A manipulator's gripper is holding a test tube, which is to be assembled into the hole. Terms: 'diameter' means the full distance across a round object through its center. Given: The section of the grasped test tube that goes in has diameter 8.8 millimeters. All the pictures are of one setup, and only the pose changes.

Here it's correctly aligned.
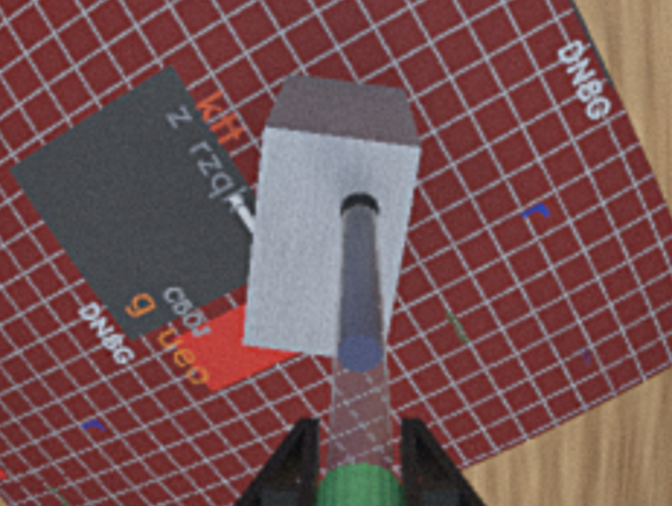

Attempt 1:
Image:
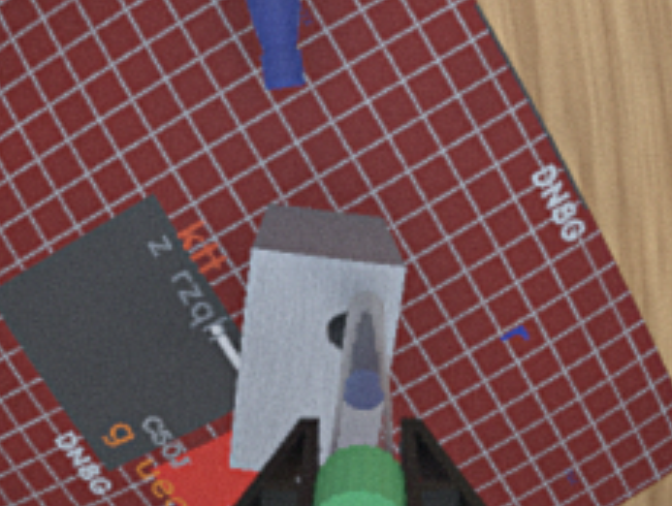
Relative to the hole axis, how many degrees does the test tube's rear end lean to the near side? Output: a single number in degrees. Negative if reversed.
4

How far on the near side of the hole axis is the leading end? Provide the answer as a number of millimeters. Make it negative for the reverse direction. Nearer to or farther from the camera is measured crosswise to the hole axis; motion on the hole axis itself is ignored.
5.6

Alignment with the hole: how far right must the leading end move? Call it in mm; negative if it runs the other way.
-5.6

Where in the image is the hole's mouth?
(346, 331)

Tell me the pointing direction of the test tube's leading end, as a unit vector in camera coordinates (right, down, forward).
[0.04, -0.01, 1.00]

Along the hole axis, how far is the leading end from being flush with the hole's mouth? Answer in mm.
0.5 mm

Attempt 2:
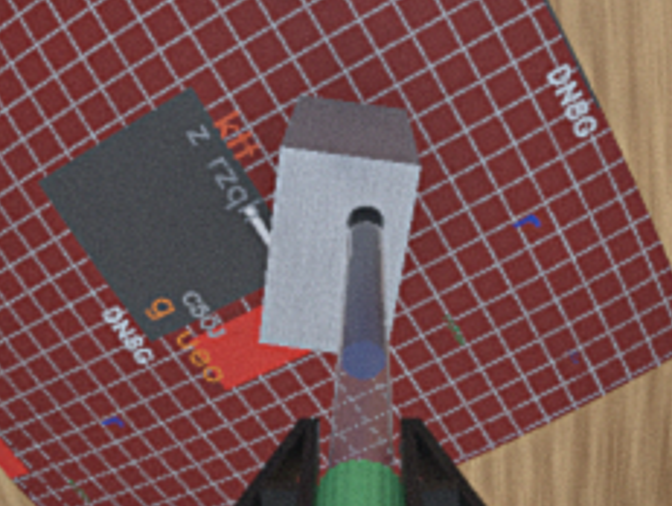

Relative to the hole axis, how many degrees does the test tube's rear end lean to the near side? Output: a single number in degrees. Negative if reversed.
2

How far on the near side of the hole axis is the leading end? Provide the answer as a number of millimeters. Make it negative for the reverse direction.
6.4

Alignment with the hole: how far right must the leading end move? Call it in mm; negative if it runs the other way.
0.1

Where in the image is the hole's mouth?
(365, 222)

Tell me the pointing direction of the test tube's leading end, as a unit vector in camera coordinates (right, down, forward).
[0.04, -0.22, 0.97]

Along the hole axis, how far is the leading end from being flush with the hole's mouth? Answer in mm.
24.5 mm

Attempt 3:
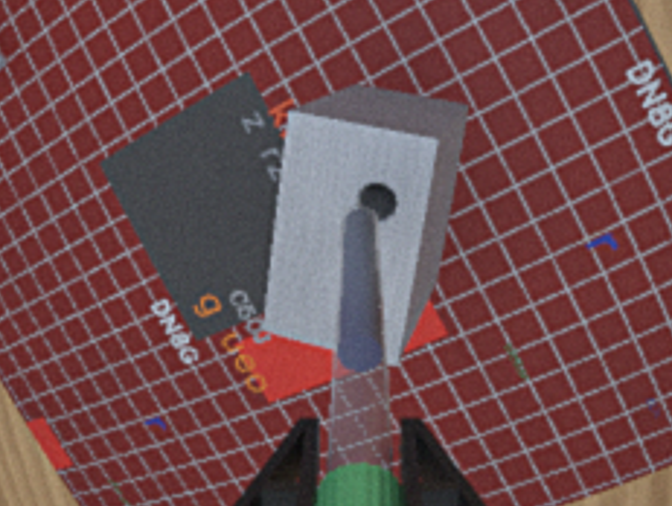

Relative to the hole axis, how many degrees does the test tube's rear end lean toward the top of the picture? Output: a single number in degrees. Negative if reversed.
-6

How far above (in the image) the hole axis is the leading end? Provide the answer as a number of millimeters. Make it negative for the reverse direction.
-3.0

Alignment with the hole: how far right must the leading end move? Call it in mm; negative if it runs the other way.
2.5

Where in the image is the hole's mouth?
(377, 202)

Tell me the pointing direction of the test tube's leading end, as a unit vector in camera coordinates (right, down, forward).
[0.02, -0.27, 0.96]

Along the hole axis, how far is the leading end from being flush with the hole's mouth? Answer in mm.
6.5 mm

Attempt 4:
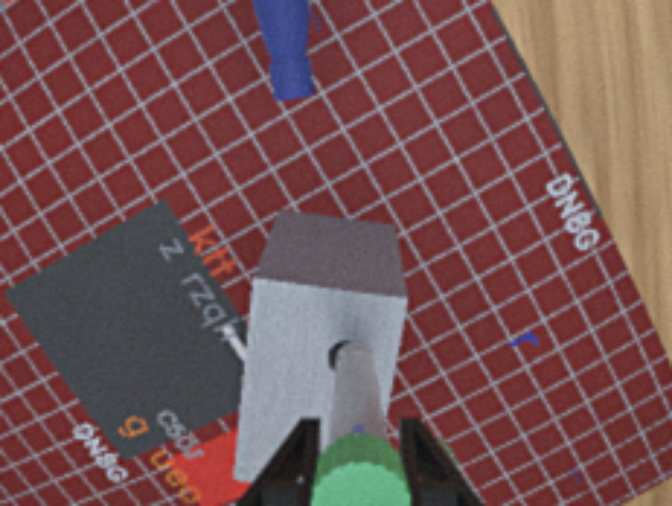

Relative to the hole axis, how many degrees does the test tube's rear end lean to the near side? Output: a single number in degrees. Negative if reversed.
17

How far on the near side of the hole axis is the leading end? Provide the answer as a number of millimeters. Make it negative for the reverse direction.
1.4

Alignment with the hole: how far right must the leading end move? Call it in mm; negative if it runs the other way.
-1.7

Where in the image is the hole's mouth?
(347, 358)

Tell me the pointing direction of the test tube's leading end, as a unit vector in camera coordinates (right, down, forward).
[0.01, 0.14, 0.99]

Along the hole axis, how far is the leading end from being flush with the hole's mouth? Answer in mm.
2.4 mm

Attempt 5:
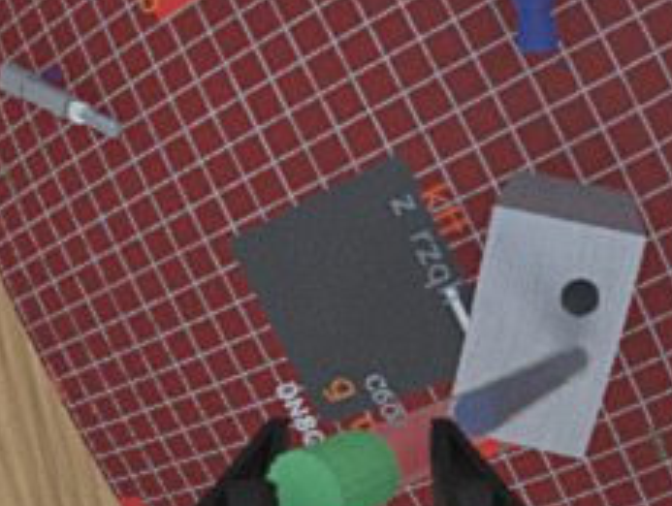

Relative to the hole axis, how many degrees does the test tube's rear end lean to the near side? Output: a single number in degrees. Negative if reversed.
12

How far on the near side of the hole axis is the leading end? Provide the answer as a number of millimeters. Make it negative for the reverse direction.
-12.5

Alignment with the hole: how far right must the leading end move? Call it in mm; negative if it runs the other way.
0.8

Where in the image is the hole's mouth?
(580, 298)

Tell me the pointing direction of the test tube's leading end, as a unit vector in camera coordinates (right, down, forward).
[0.57, 0.12, 0.82]

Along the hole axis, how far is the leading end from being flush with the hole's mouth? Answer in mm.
8.8 mm

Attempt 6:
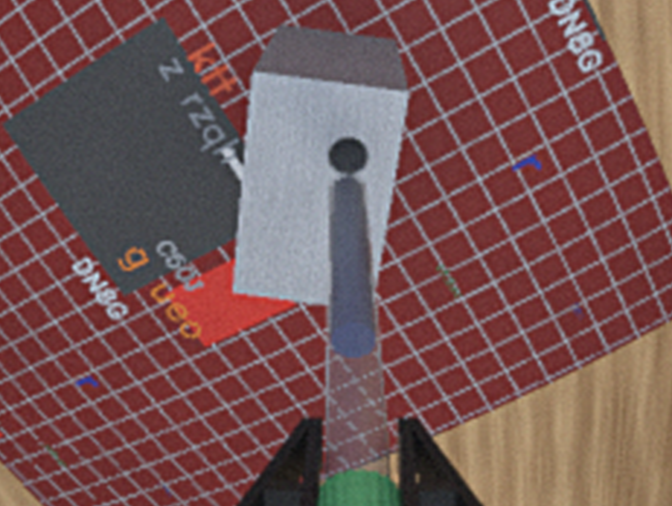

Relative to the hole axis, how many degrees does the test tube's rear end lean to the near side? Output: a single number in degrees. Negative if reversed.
-3

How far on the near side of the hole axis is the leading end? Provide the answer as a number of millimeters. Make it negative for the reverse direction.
-3.8

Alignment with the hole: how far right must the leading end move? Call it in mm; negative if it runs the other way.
-0.1

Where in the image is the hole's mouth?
(348, 156)

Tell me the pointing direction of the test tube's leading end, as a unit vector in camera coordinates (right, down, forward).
[-0.01, -0.37, 0.93]

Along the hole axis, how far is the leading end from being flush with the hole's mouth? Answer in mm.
10.4 mm

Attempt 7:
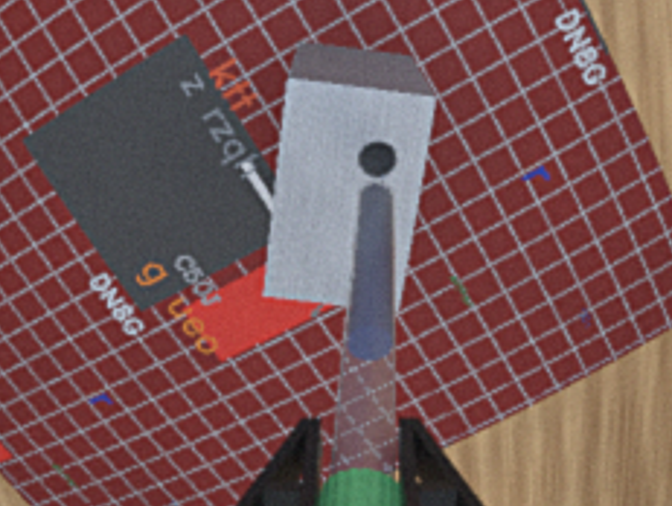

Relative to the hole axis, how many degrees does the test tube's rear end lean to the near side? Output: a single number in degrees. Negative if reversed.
-5

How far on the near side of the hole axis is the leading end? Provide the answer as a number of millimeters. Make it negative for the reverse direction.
-2.6

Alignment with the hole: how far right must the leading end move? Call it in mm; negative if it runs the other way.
1.9

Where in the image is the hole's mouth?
(378, 160)

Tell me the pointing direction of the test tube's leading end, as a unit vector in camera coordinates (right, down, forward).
[0.06, -0.35, 0.94]

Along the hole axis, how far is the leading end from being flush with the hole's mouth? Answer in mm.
17.8 mm
